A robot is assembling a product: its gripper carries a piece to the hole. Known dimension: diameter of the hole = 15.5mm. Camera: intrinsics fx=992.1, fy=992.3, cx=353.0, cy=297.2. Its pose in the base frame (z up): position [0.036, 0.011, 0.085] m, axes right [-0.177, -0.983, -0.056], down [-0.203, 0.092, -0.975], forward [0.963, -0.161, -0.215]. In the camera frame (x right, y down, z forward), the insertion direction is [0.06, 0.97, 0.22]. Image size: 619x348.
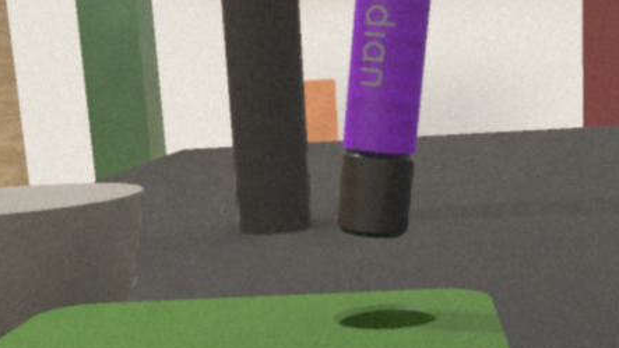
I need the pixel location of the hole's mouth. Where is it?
[387, 315]
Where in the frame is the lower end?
[371, 233]
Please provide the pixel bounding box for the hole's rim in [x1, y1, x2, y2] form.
[338, 304, 435, 328]
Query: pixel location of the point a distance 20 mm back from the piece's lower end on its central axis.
[383, 103]
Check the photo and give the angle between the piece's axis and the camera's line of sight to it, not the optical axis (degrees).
81
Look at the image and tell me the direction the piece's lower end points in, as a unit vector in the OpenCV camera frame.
[-0.09, 0.97, 0.22]
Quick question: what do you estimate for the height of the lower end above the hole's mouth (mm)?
13.3
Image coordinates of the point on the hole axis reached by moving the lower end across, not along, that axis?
[382, 233]
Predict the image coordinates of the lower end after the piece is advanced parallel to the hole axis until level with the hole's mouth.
[375, 315]
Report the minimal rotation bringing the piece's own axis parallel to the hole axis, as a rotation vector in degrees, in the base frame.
[-8, 2, 0]
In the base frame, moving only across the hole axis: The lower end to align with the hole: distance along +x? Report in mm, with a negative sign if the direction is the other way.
-0.8
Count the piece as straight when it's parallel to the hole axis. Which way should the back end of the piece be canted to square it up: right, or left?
It should be canted left.
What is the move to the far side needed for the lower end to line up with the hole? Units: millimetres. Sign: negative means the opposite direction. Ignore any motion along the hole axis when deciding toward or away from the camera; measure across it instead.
-0.5
